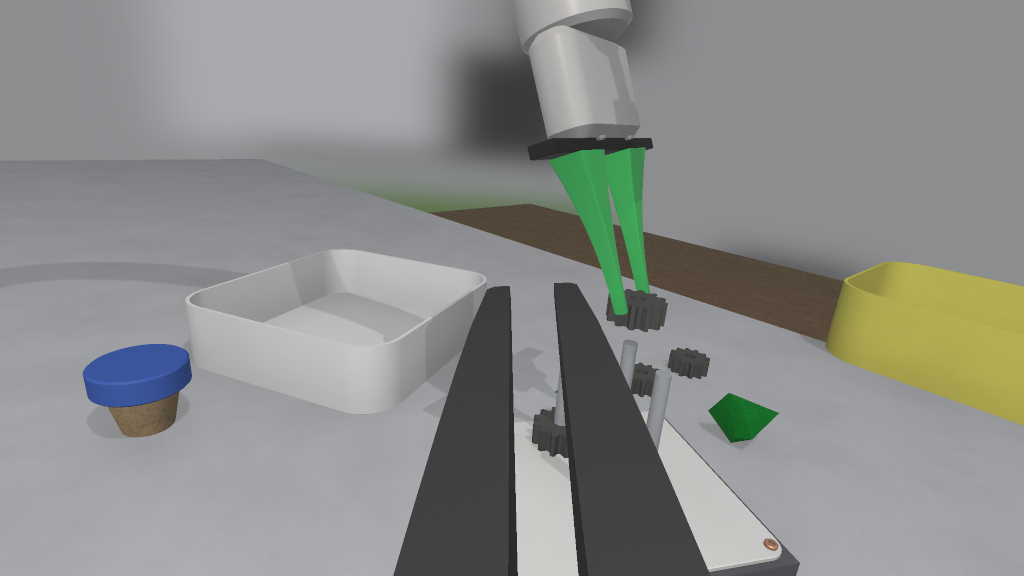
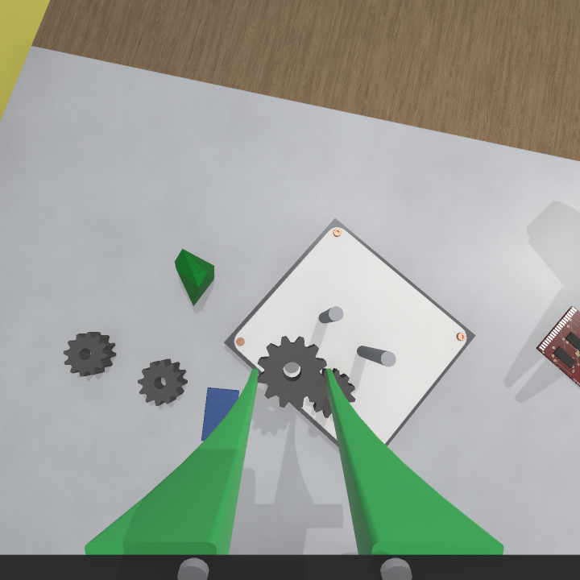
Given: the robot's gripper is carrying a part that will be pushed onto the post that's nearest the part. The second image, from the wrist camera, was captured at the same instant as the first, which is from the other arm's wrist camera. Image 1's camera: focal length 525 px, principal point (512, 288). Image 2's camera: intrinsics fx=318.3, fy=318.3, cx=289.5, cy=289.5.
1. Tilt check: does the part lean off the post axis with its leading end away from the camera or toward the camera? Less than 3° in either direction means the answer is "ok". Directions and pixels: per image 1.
ok
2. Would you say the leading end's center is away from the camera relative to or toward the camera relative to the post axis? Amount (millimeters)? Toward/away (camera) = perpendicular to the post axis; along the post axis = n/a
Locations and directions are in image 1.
0.0 mm
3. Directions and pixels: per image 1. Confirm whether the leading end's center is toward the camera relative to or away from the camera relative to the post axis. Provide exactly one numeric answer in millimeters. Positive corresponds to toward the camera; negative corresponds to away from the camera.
0.0
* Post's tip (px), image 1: (630, 342)
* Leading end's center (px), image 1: (634, 320)
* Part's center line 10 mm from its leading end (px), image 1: (637, 302)
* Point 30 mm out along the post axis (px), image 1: (639, 288)
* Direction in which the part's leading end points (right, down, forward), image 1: [-0.07, 0.94, 0.32]
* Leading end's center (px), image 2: (291, 368)
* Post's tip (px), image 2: (291, 365)
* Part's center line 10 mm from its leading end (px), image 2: (292, 371)
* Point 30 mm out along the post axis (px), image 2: (292, 373)
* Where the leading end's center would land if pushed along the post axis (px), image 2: (291, 365)
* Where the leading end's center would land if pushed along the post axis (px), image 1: (630, 342)
